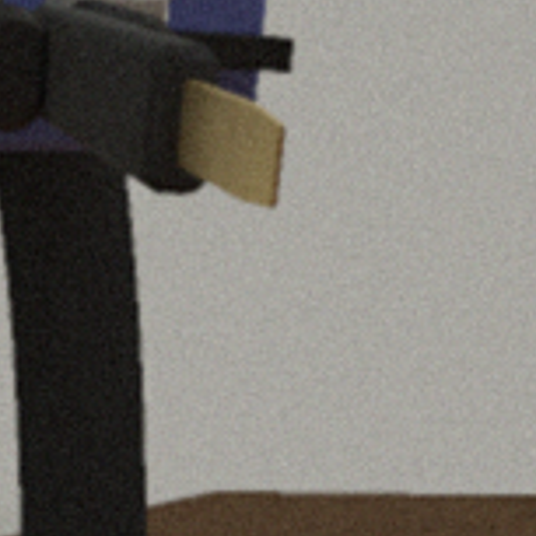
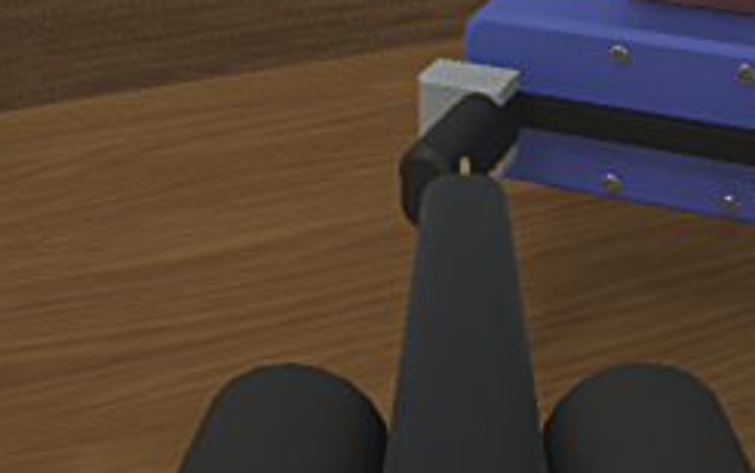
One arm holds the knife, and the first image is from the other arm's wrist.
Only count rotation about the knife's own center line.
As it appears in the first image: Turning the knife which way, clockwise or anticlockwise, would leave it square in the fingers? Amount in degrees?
0.0°
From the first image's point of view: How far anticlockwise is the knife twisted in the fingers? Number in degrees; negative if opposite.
0.0
